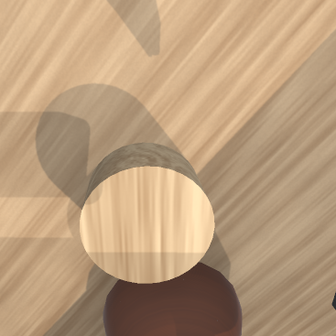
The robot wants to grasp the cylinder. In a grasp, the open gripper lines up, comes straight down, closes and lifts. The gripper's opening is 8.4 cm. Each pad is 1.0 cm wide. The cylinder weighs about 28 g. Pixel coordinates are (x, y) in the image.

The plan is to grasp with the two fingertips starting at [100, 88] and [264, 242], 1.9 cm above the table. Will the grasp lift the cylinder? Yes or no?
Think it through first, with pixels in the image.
Way in: clear.
The fingers overlap it by 0.8 cm from their tips.
They meet a corner or a slope.
That's too steep for friction to hold.
Answer: No
